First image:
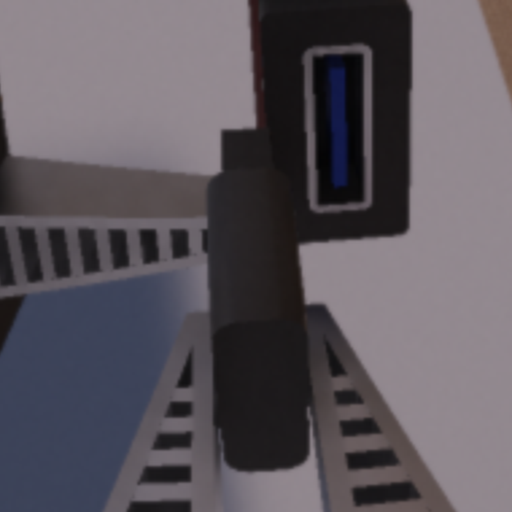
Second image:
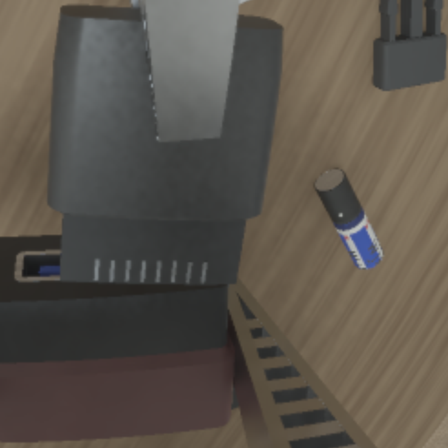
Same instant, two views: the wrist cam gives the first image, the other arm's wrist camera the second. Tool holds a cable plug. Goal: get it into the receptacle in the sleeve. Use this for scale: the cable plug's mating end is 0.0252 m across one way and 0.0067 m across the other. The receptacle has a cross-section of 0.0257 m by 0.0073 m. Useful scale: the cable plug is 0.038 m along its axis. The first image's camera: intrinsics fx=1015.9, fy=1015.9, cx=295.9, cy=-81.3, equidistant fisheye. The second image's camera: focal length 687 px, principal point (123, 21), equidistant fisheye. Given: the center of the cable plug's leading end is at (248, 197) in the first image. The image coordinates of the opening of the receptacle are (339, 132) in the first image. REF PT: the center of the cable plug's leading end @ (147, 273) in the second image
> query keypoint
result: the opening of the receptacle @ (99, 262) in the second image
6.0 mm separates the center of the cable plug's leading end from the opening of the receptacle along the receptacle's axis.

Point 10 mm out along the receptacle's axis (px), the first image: (346, 168)
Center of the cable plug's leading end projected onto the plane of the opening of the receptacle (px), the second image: (147, 306)
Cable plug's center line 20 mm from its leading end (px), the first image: (255, 296)
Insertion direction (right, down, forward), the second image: [0.03, 0.98, 0.20]
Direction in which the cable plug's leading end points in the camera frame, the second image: [-0.07, 0.98, 0.17]
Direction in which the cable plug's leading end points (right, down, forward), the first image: [-0.08, -0.41, 0.91]
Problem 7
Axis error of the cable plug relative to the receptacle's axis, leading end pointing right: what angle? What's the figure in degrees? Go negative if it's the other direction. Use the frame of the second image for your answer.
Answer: -6
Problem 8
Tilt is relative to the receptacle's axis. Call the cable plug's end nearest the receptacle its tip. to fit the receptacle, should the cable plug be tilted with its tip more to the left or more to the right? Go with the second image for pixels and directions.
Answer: right
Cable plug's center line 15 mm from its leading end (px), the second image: (156, 179)
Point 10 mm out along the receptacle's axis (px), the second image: (96, 209)
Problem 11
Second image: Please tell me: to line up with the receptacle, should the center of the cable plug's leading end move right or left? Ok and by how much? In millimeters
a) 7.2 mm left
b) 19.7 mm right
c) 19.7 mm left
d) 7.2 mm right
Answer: a
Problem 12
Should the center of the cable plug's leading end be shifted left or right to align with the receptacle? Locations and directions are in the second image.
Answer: Left
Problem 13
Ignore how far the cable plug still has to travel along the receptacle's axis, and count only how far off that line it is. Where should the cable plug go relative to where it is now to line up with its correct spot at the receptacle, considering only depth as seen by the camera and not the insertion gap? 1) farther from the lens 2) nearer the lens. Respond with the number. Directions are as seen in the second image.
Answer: 1
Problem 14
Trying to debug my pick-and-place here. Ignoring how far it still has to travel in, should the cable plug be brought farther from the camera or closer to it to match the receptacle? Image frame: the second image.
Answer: Farther
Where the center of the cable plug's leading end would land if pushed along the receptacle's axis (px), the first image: (247, 175)
